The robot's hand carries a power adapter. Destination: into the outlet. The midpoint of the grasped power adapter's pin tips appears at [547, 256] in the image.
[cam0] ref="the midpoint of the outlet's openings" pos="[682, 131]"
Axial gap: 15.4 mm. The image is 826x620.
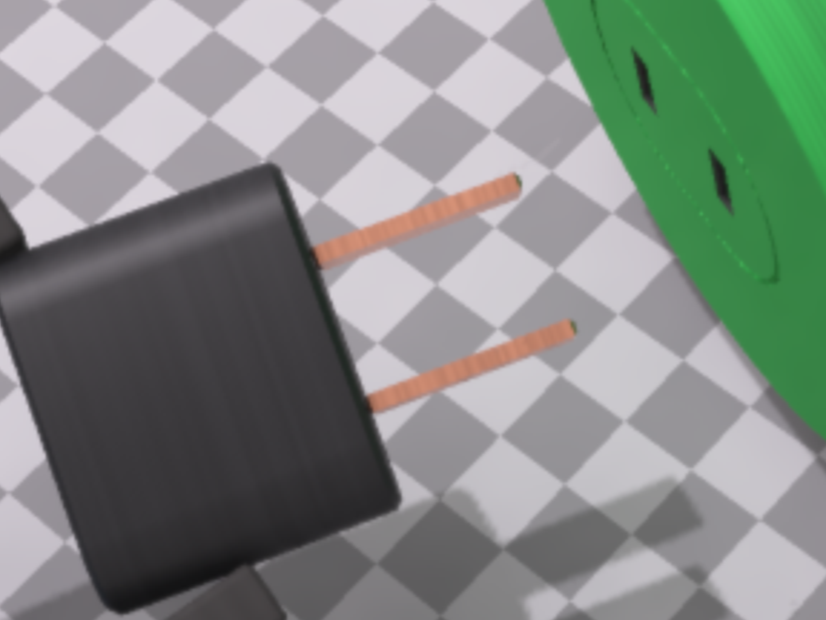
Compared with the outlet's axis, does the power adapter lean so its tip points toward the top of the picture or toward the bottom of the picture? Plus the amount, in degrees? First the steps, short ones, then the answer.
Tip at [547, 256]
30 mm back along its center line: [199, 386]
If it were straight, that would be at [222, 439]
The difference has a component of 57.3 px toward the top of the picture
At about 12.45 px/mm, that's 57.3 / 12.45 = 4.6 mm
Its rear end leans asin(4.6 / 30) = 9° that way, so its tip points toward the bottom of the picture
=> 9 degrees down

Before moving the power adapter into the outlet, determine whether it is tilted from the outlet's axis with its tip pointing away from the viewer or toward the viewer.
toward

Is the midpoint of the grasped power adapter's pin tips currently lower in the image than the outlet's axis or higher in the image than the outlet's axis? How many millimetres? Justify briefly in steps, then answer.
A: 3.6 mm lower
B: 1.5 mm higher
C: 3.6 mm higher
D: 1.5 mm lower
Tip at [547, 256], outlet at [682, 131]
Gap along the axis ≈ 15.4 mm
Pushed straight in, it lands at [706, 166]
Its miss has a component of 42.7 px toward the bottom of the picture
Scale that way ≈ 11.93 px/mm
Offset = 42.7 / 11.93 = 3.6 mm
=> A

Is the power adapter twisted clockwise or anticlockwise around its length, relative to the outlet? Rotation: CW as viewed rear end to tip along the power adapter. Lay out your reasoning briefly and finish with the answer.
Across its tip, its midline runs from [517, 175] to [577, 336]
Matched to the outlet, that would run from [520, 190] to [575, 323]
So it's rolled about 29° clockwise
=> clockwise

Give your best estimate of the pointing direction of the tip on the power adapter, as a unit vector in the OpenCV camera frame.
[0.93, -0.34, 0.13]

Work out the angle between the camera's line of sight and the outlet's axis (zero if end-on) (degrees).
78
